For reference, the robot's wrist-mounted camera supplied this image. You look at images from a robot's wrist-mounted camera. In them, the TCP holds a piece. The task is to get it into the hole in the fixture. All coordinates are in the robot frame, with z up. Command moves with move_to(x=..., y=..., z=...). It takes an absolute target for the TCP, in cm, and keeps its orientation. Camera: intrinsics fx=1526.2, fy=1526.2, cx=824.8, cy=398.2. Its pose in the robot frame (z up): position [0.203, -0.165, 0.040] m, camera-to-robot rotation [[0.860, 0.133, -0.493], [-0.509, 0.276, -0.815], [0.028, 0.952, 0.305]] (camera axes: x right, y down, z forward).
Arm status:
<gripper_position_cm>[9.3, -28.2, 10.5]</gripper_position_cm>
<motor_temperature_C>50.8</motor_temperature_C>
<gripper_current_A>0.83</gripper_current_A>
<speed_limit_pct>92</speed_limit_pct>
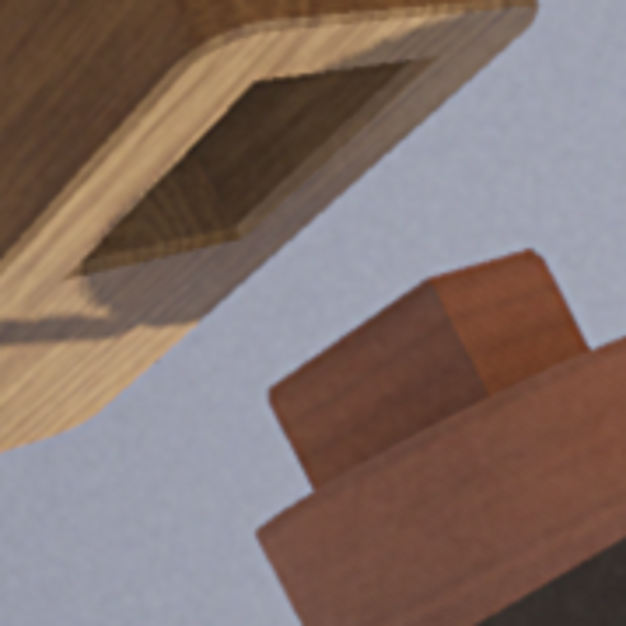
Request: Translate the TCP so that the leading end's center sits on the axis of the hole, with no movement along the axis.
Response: move_to(x=11.1, y=-25.6, z=9.4)
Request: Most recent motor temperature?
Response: 50.8 C
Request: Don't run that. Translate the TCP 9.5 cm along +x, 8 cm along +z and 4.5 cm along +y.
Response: move_to(x=18.8, y=-23.7, z=18.5)
